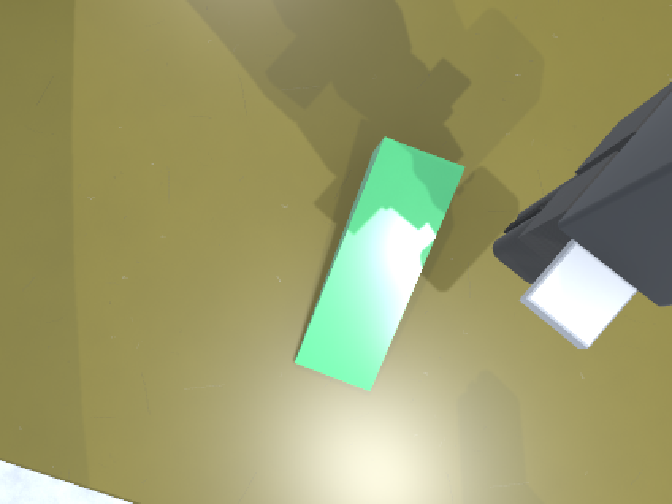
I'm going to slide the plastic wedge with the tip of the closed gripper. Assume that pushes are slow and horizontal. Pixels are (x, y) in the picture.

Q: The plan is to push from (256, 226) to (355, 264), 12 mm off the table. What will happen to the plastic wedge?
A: It slides, and turns counterclockwise by about 20° (seen from above).
